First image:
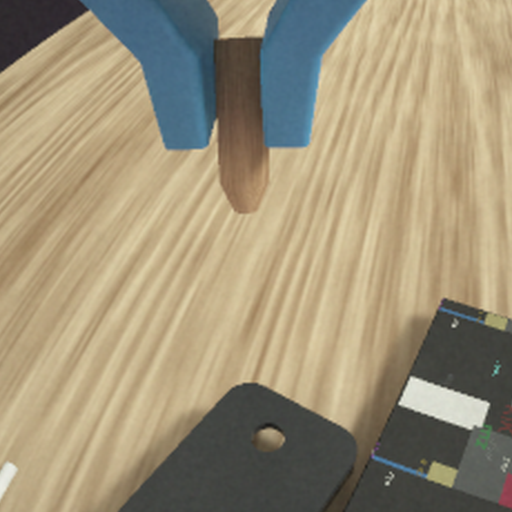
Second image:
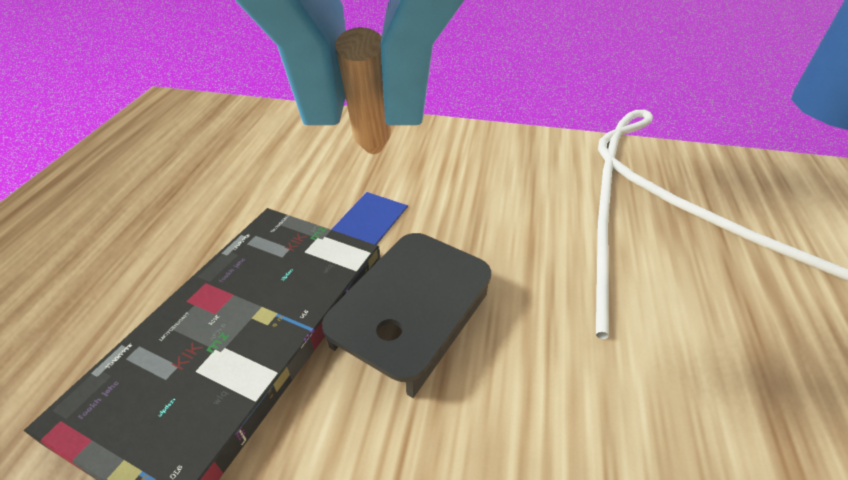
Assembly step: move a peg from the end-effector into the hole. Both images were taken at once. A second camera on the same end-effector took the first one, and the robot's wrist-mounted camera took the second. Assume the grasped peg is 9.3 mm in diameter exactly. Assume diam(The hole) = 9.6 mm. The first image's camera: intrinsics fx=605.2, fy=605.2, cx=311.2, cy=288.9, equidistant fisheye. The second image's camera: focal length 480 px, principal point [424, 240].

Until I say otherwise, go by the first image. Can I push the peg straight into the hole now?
No. Swing the peg's top 2.1° left and 19.3° to the near side, pivoting on its lower end. Then push it straight in.
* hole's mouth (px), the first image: [267, 437]
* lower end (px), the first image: [246, 210]
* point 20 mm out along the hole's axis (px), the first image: [263, 395]
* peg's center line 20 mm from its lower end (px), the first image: [241, 103]
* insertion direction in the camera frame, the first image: [0.00, 0.72, 0.69]
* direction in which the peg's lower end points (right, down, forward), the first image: [0.01, 0.91, 0.41]
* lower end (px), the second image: [373, 147]
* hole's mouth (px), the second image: [389, 329]
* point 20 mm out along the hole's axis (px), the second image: [386, 294]
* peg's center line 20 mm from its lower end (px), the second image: [365, 89]
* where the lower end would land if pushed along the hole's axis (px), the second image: [389, 330]
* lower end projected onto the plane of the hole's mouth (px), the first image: [267, 436]
